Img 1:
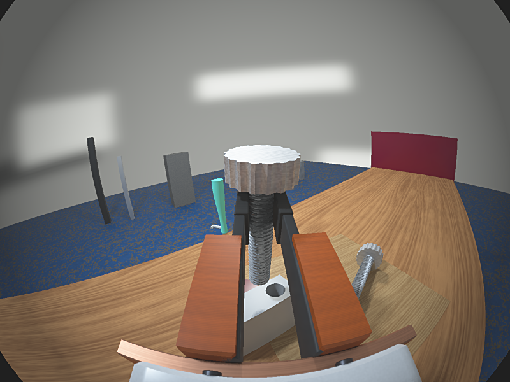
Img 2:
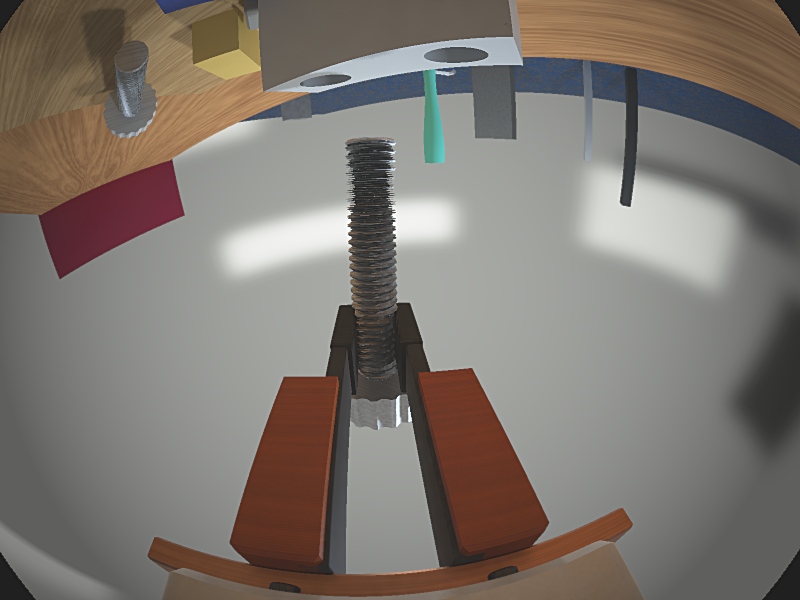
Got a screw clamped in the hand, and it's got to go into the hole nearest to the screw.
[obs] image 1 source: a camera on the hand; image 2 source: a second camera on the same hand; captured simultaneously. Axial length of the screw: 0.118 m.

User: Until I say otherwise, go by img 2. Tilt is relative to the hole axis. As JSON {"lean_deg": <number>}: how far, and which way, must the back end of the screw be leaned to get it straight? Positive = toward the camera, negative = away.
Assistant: {"lean_deg": -8}

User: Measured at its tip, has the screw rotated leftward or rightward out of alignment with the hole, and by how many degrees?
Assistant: Rightward, 5°

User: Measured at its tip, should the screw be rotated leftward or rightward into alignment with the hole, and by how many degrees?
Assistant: Leftward, 5°

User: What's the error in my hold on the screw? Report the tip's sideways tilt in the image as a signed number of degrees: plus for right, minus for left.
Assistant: 5°

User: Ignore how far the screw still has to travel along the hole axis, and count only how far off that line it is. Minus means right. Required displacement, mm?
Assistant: 15.2 mm

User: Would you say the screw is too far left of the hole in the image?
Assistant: No

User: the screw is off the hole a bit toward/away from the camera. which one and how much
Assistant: toward, 9.4 mm

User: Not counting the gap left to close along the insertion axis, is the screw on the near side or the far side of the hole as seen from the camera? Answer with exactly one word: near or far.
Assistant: near

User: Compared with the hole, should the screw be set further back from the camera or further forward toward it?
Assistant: Further back
